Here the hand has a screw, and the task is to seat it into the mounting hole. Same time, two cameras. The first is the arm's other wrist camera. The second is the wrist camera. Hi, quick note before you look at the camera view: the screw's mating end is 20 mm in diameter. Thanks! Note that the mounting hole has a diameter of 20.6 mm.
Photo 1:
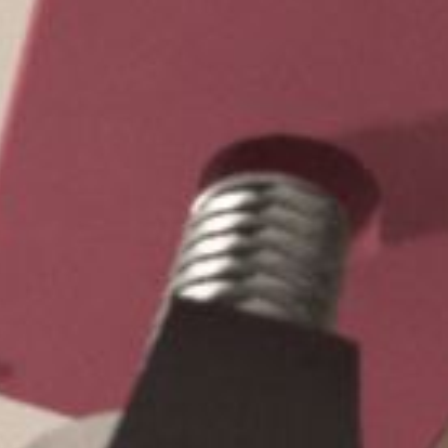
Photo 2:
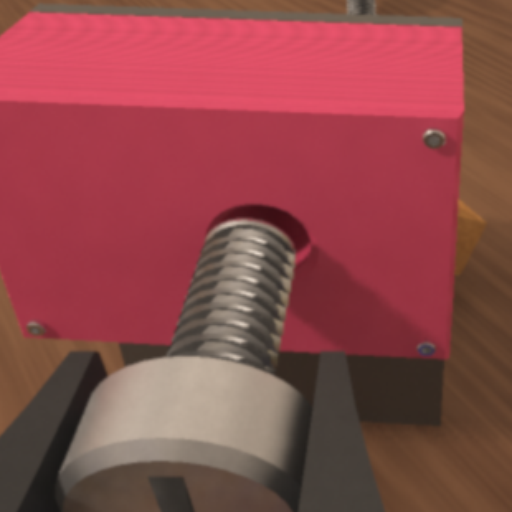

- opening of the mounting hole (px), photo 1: (296, 205)
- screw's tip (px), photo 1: (272, 224)
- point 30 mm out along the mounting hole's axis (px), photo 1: (224, 429)
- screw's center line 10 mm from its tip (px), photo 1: (255, 291)
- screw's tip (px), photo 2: (250, 249)
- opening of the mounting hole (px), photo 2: (261, 248)
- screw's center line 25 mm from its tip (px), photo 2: (223, 356)
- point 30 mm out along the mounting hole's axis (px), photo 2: (221, 369)
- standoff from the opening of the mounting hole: 2.6 mm
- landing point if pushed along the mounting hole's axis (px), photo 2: (253, 240)
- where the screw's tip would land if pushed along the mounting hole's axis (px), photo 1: (278, 208)
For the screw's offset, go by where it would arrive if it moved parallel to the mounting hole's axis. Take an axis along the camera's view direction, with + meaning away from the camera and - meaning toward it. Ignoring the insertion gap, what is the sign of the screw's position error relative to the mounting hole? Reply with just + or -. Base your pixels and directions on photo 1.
+
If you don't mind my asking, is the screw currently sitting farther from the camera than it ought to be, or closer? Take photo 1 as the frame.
farther
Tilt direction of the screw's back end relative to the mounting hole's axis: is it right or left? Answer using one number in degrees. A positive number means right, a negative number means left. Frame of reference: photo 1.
4
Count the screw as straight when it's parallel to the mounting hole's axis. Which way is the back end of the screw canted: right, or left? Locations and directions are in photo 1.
It's canted right.
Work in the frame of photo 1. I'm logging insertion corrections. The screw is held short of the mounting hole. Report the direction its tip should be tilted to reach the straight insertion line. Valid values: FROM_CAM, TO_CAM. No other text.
TO_CAM
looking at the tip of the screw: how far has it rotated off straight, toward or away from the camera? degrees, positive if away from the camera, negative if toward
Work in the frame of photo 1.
+3°
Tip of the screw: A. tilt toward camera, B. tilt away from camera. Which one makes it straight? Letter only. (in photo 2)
B
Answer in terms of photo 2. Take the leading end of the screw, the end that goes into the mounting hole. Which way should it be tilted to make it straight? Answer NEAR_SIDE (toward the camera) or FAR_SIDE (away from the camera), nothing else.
FAR_SIDE
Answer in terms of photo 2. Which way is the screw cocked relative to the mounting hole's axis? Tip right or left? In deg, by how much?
4 degrees left
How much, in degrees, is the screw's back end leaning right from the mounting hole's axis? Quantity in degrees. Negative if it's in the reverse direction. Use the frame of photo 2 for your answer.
4
